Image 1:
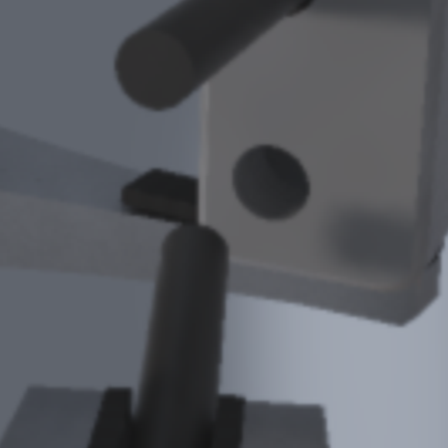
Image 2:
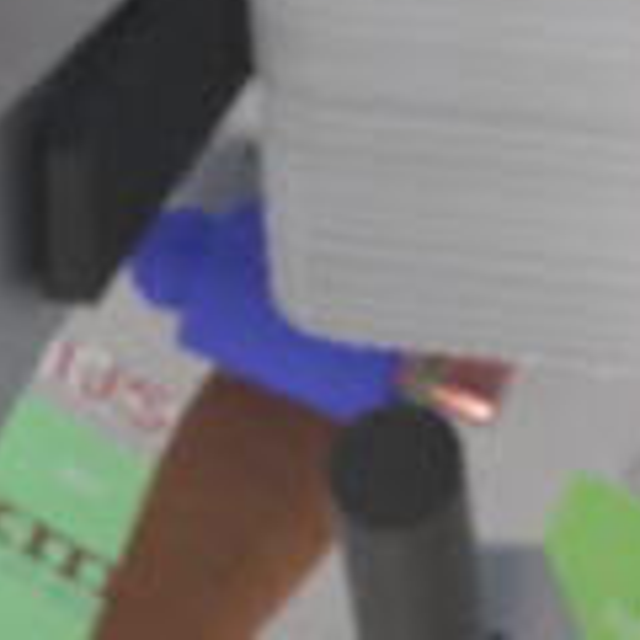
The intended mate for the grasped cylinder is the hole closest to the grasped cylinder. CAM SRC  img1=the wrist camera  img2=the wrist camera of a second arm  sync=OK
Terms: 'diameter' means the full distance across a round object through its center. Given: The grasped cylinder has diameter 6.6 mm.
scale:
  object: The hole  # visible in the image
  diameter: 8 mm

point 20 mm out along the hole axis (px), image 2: (514, 574)
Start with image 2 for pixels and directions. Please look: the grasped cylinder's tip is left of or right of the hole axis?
left
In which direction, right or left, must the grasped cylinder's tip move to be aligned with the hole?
right
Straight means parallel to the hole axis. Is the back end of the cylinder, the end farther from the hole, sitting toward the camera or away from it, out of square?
Away from it
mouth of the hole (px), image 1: (270, 183)
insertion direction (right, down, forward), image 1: [0.44, -0.30, 0.84]
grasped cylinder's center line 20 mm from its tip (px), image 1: (181, 366)
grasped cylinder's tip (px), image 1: (194, 254)
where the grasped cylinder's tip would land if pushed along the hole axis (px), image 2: (386, 306)
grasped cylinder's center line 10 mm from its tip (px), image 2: (411, 564)
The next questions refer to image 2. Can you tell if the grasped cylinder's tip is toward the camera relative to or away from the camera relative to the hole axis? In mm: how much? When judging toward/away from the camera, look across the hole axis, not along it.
3 mm toward
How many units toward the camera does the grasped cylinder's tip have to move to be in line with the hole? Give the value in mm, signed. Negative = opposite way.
-3
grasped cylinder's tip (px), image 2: (395, 464)
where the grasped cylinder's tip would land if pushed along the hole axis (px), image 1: (229, 218)
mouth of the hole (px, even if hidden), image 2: (501, 256)
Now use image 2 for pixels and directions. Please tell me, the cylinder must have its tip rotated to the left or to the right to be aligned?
To the right.
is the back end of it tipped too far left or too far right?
right
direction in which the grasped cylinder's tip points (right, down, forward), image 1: [0.15, -0.38, 0.91]
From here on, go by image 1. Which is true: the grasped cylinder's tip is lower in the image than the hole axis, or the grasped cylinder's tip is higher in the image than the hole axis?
lower
